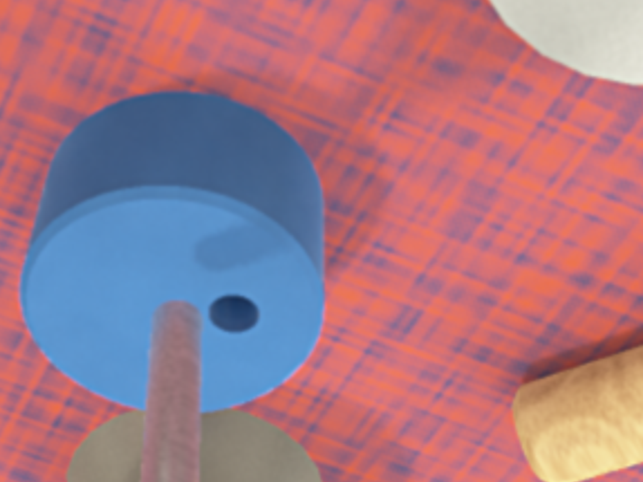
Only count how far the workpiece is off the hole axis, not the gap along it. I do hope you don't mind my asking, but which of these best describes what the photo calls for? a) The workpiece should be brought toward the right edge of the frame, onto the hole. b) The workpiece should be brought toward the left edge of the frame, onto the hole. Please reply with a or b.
a

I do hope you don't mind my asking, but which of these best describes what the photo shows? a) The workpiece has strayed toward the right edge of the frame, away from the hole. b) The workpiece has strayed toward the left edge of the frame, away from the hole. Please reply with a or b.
b

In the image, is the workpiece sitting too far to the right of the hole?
No

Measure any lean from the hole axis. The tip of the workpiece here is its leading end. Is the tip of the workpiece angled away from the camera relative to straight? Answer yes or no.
yes

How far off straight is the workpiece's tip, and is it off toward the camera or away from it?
4.2°, away from the camera

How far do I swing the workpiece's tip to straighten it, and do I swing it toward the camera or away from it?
4.2°, toward the camera

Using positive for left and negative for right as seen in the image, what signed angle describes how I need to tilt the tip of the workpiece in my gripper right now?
-3.0°

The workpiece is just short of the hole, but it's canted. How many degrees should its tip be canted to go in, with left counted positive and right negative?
-3.0°

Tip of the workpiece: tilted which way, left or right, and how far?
3.0° to the left

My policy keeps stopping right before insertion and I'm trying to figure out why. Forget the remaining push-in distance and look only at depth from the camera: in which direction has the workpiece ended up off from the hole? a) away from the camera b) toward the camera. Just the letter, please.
b

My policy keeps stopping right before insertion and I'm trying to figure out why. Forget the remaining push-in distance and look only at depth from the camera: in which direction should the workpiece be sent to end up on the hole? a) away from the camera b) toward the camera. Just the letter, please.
a

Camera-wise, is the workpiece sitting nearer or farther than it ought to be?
nearer
